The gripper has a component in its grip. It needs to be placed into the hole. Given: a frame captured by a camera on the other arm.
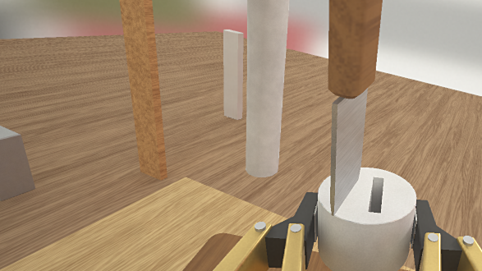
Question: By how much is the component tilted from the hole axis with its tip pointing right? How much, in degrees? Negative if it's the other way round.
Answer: -1.1

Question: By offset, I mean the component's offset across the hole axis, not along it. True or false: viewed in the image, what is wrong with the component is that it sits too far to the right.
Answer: False

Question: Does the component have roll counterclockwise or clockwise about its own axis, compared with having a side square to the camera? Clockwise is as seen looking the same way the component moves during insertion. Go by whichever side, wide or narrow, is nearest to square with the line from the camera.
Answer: Clockwise

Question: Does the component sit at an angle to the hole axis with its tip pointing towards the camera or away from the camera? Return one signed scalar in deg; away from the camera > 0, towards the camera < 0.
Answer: 9.6

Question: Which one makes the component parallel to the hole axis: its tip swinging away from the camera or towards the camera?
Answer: Towards

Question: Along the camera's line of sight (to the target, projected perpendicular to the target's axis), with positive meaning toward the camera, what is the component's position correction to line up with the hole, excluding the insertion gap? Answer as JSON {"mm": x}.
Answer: {"mm": -13.1}

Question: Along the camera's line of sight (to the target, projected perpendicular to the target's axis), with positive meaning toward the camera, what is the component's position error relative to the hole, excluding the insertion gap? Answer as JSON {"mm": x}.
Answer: {"mm": 13.1}

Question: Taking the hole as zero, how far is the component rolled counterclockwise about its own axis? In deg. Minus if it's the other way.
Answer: -16.3

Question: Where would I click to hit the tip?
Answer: [345, 196]

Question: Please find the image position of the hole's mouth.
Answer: [376, 193]

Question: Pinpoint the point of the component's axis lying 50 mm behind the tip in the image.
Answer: [351, 90]

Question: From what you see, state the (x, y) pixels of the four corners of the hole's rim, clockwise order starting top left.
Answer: [373, 177], [384, 178], [380, 213], [368, 211]

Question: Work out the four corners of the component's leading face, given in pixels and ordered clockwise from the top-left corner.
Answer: [356, 178], [358, 179], [333, 216], [331, 215]

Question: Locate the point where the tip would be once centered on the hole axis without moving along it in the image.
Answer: [377, 181]

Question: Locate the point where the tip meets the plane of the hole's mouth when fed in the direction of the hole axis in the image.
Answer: [345, 208]
